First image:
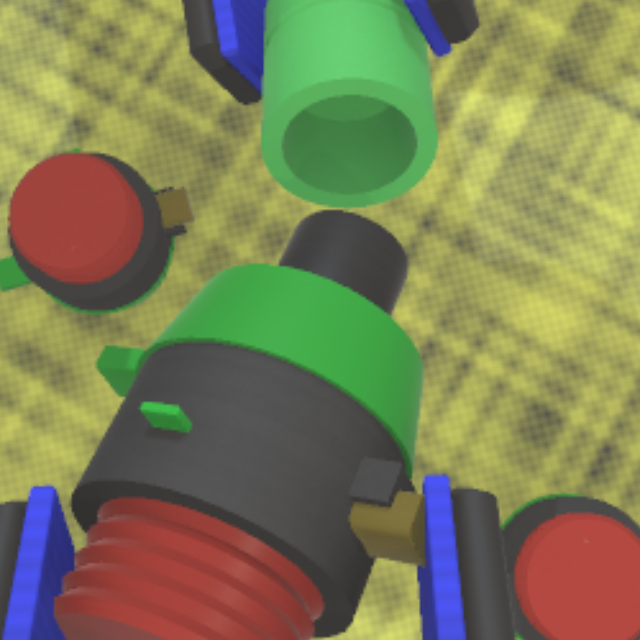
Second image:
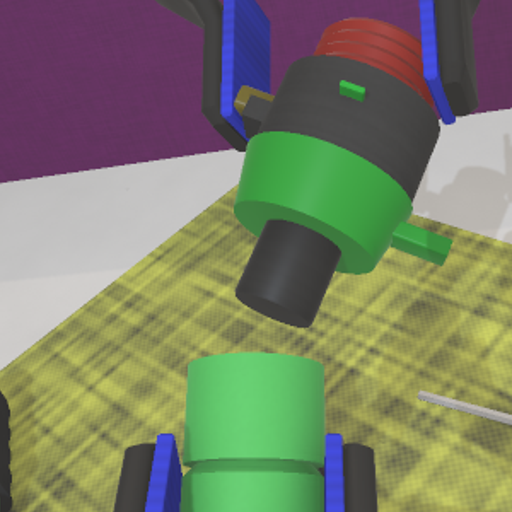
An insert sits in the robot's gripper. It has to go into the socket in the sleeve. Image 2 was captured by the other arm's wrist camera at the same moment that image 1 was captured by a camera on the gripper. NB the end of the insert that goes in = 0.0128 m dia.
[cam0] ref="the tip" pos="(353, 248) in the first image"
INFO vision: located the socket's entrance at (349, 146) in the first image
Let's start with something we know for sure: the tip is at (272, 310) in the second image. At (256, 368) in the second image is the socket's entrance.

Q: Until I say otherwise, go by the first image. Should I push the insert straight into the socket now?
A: No. Swing the insert's tail end 22° right and 5° toward the camera, pivoting on its tip. Move the insert 6 mm toward the camera. Then push it straight in.
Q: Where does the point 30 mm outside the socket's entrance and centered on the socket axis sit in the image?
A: (359, 372)
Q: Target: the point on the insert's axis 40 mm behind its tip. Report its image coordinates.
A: (194, 597)
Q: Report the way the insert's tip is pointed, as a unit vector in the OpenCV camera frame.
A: [0.35, -0.74, 0.57]
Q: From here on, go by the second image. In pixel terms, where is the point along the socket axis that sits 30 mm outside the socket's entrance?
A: (261, 174)
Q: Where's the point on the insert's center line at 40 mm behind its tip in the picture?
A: (368, 91)
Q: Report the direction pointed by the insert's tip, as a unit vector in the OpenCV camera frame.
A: [-0.38, 0.88, -0.28]
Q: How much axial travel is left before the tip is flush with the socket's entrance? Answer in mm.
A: 10 mm
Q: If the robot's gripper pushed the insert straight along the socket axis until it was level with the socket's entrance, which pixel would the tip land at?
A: (271, 375)
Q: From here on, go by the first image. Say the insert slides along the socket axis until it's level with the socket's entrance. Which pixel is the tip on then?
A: (350, 183)
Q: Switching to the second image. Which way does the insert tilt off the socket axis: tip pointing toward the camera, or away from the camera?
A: away
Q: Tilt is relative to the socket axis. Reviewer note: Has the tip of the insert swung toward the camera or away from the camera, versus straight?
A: The tip has swung 4° away from the camera.
